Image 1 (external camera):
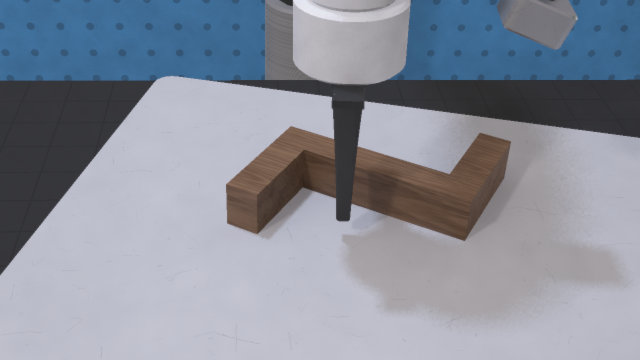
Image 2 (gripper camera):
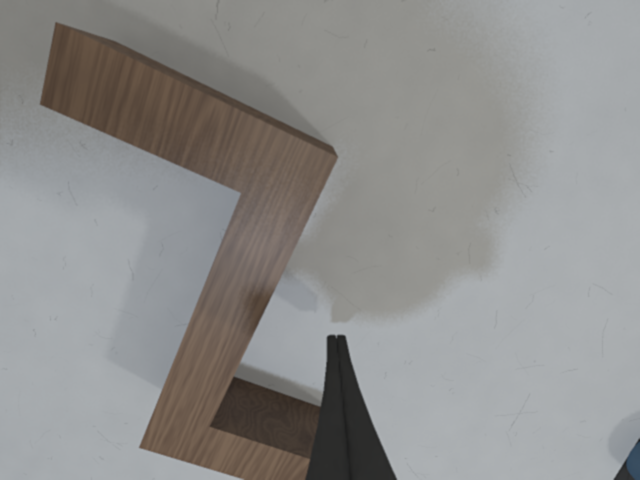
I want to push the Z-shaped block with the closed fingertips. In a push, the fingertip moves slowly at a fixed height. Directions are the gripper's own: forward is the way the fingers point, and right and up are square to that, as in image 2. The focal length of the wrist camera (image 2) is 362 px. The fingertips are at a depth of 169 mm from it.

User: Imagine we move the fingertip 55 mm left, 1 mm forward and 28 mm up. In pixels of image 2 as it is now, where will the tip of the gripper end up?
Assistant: [210, 288]

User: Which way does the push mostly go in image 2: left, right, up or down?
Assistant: left

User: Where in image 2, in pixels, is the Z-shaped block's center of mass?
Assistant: [232, 302]

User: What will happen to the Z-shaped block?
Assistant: It slides along with almost no turn.

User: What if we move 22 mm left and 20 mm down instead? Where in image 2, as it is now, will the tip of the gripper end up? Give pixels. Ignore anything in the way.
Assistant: [290, 376]
